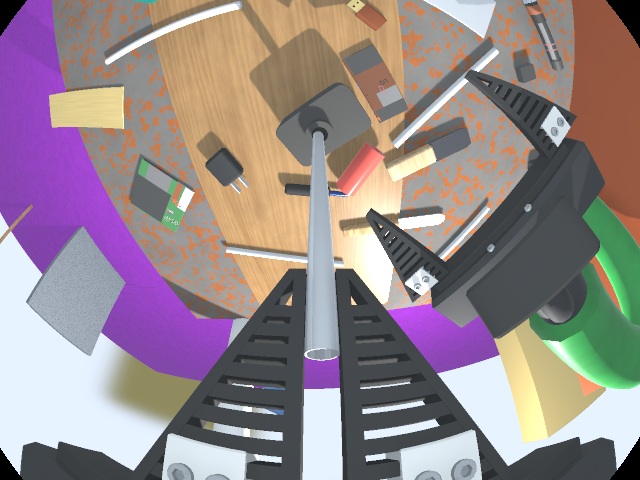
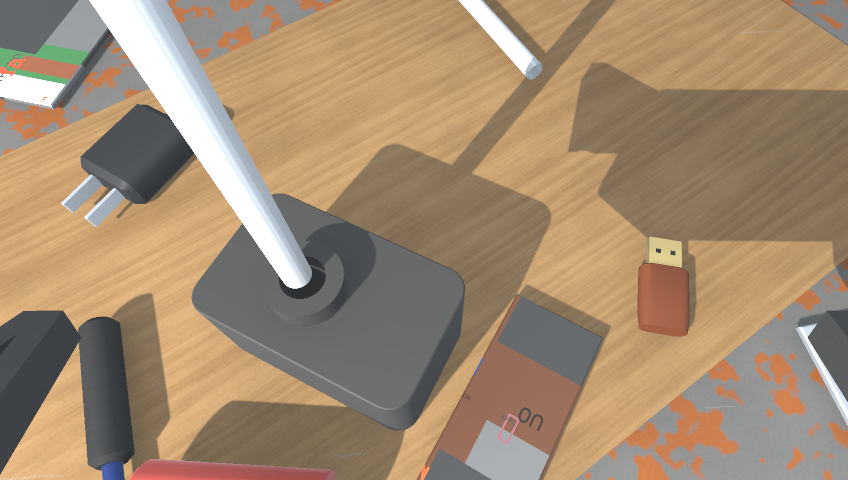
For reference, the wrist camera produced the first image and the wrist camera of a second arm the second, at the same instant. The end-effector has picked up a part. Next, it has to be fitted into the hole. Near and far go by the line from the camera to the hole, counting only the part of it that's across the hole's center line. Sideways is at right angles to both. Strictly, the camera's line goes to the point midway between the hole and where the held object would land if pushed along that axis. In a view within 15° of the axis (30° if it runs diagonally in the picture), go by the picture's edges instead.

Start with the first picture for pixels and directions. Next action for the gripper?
It's lined up and straight, so slide it straight in.

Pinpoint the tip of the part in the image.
(318, 136)

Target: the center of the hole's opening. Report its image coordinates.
(319, 134)

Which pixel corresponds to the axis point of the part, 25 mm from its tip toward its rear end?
(318, 145)

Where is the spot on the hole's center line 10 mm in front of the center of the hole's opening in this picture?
(319, 138)

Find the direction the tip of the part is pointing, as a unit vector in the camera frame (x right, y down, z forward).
[0.00, -0.67, 0.74]

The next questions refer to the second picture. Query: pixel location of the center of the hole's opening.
(302, 277)

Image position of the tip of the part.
(297, 274)

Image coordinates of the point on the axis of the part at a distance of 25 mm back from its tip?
(271, 233)

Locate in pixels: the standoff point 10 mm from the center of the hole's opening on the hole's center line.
(293, 262)

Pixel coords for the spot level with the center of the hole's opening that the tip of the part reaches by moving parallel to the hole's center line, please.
(297, 274)

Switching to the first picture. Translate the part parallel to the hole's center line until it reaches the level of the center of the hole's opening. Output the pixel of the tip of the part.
(318, 136)
